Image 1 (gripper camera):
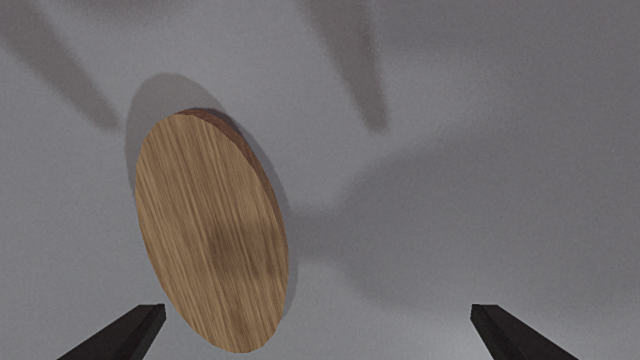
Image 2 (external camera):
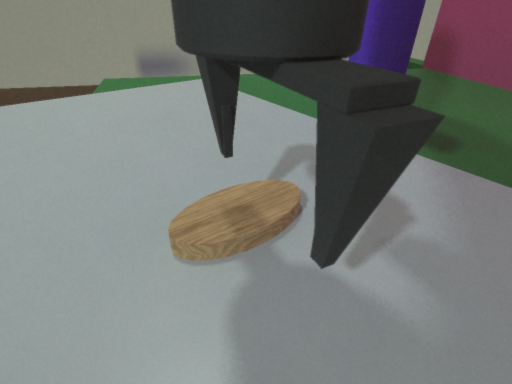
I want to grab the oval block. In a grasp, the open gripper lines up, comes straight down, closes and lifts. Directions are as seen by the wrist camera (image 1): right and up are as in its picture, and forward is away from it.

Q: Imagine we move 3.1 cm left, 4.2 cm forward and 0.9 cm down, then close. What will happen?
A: It's held firmly, and lifts cleanly.
